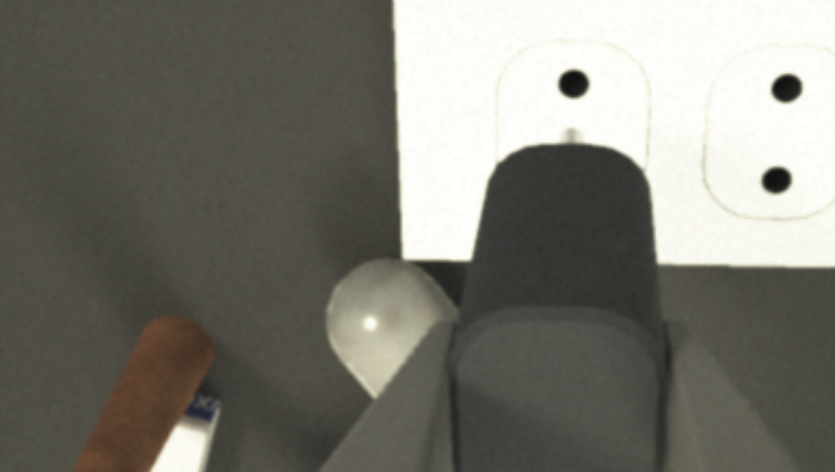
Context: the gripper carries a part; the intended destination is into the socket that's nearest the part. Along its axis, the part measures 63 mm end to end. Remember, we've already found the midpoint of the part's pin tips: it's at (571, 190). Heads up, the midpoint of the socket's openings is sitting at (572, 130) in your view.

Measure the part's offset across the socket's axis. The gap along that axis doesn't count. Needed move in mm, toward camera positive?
-3 mm
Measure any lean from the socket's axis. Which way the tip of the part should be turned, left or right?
It should be turned to the left.
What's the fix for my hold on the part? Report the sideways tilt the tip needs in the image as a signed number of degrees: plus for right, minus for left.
-2°
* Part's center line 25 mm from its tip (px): (567, 269)
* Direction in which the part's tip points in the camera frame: [0.04, -0.40, 0.92]
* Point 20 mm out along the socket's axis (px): (573, 177)
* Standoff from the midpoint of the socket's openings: 31 mm
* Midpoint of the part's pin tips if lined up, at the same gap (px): (574, 206)
